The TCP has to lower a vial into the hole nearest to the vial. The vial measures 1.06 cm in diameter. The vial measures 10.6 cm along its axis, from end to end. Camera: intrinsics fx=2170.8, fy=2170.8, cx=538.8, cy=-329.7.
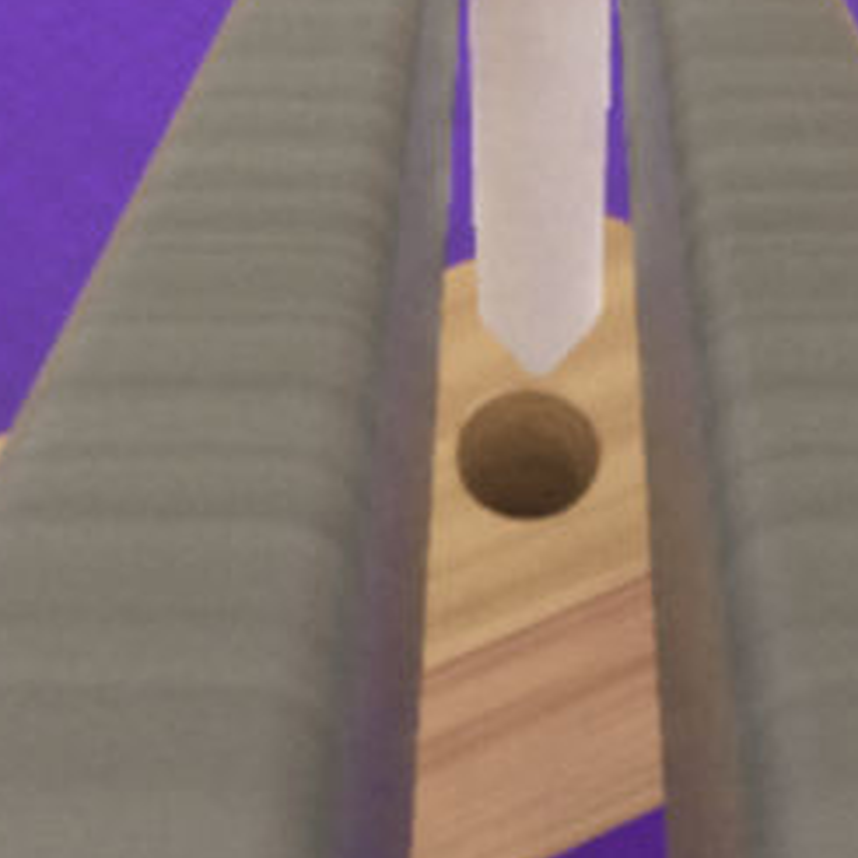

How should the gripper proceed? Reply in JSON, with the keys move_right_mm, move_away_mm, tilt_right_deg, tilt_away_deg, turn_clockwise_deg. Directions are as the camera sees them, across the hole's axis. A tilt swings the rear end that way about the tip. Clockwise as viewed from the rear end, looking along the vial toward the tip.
{"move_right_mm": -1.0, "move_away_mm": -0.8, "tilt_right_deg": 0, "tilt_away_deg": 0, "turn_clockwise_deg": 0}
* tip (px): (539, 362)
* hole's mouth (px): (527, 449)
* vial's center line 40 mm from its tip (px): (539, 61)
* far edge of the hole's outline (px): (527, 386)
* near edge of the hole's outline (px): (527, 517)
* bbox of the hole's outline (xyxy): [455, 386, 600, 517]
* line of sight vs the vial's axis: 33°
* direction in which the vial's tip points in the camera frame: [0.00, 0.78, 0.63]
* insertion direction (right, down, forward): [0.00, 0.78, 0.63]
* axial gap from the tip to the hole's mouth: 12.6 mm
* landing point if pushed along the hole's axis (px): (539, 441)
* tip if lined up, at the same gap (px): (527, 370)
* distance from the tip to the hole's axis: 1.3 mm
